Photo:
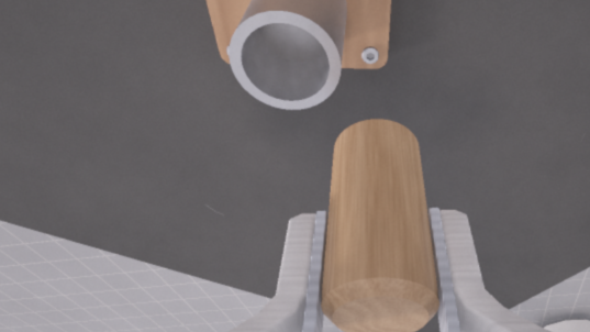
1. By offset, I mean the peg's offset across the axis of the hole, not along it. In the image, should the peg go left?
Yes
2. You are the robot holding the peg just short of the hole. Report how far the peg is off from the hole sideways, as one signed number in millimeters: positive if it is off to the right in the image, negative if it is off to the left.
+23.5 mm
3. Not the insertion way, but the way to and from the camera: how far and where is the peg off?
11.9 mm too far from the camera
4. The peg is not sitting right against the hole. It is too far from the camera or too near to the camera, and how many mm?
Too far from the camera, by 11.9 mm.
